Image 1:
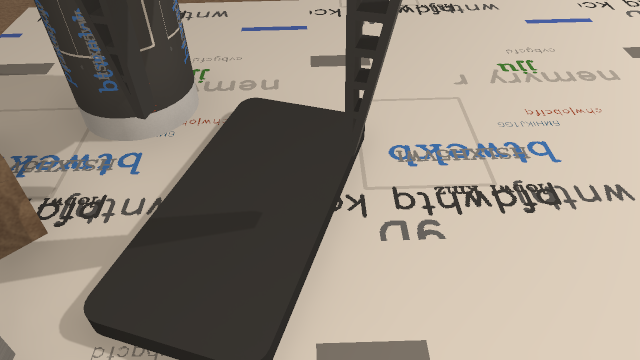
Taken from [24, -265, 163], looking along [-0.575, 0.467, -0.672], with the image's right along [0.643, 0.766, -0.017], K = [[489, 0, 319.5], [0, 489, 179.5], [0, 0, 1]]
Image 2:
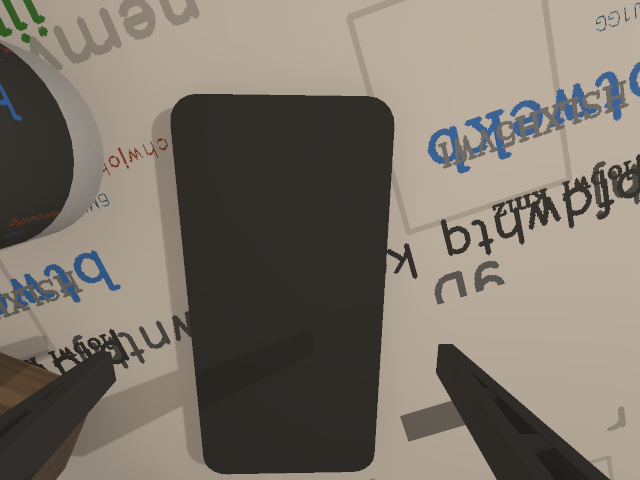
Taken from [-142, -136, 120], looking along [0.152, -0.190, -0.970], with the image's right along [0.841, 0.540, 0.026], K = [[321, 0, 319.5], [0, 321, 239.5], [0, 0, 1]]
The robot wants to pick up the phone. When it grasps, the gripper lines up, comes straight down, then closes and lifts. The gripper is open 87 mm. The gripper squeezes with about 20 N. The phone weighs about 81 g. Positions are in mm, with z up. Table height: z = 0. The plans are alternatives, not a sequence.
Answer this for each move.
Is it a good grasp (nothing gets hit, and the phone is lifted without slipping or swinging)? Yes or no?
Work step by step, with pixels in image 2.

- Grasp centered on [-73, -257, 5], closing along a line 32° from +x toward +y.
Open fingertips: [200, 478] and [393, 474]
Their height above the table: 5 mm
Way in: clear.
Between the pads: nothing. They close 2 mm to the side of it.
Answer: No

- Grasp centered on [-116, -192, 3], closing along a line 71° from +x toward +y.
Open fingertips: [209, 376] and [380, 251]
Their height above the table: 3 mm
Way in: a finger hits the phone at [384, 239].
Answer: No

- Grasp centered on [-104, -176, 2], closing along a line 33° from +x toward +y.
Open fingertips: [229, 301] and [447, 297]
Their height above the table: 2 mm
Way in: a finger hits the phone at [213, 298].
Answer: No
